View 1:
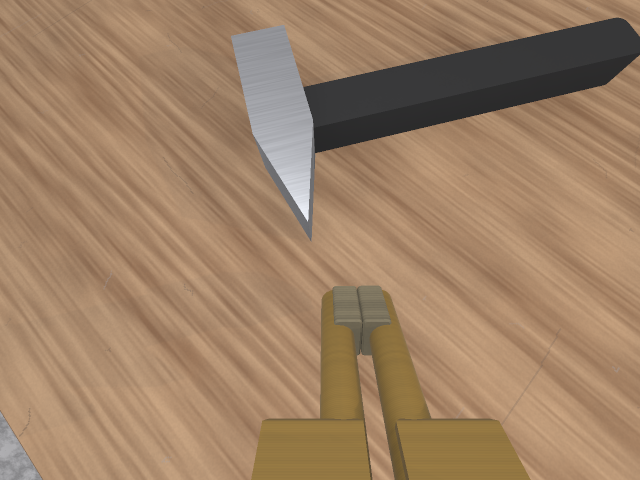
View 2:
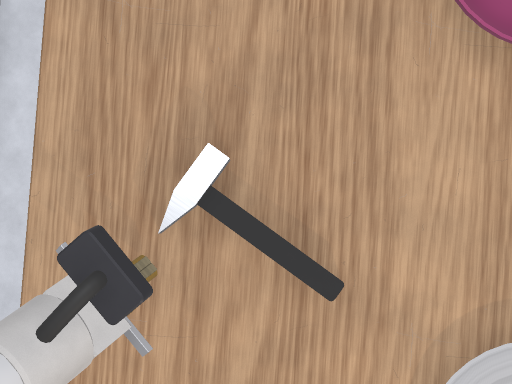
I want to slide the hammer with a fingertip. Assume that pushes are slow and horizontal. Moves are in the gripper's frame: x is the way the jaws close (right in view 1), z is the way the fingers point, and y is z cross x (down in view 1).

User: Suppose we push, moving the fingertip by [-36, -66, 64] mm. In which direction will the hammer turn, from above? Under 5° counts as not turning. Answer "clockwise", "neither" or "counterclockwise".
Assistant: clockwise
